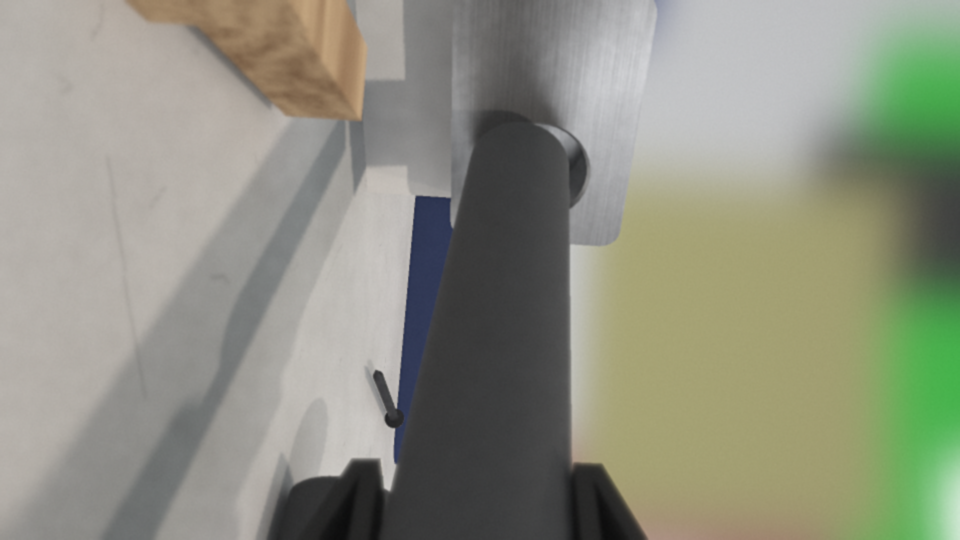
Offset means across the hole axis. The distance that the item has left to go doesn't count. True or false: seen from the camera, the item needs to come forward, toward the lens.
False
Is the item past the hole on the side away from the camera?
No
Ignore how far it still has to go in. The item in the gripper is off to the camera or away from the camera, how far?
To the camera, 5.8 mm.
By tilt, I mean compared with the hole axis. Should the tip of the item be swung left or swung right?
It should be swung left.
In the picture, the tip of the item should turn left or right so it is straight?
left
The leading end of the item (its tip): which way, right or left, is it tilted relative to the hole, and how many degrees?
Right, 2°
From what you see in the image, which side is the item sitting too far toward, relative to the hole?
The left
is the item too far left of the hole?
yes
